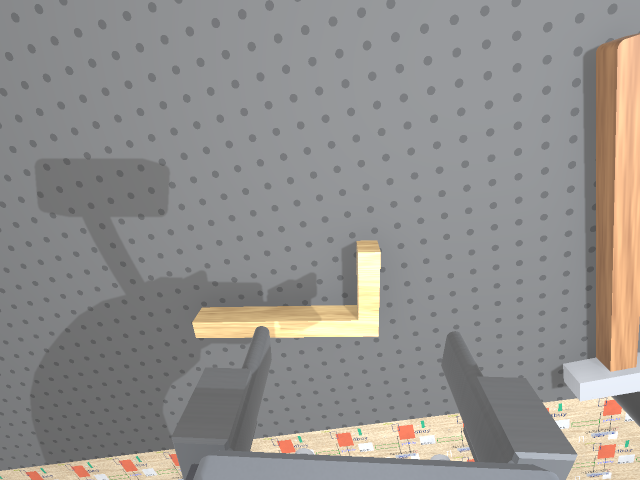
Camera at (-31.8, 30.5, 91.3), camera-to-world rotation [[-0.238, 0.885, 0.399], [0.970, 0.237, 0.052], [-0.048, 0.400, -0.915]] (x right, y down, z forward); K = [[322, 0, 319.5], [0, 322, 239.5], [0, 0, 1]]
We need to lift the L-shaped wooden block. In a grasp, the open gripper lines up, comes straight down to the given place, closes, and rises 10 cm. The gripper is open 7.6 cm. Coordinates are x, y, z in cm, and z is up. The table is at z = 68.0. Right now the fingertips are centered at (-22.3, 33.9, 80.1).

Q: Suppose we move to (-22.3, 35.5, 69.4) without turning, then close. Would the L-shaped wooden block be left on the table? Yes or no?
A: No

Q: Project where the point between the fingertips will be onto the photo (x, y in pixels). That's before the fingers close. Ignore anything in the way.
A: (368, 251)

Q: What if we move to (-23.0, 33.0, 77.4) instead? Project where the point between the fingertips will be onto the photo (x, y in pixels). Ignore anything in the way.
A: (338, 295)

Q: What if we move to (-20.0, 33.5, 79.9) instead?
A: (333, 380)

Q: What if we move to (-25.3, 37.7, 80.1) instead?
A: (465, 311)

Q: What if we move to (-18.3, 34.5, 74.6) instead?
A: (342, 335)

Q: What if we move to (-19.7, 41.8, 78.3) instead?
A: (481, 392)

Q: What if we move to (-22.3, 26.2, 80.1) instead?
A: (181, 307)

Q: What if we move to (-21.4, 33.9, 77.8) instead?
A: (348, 328)
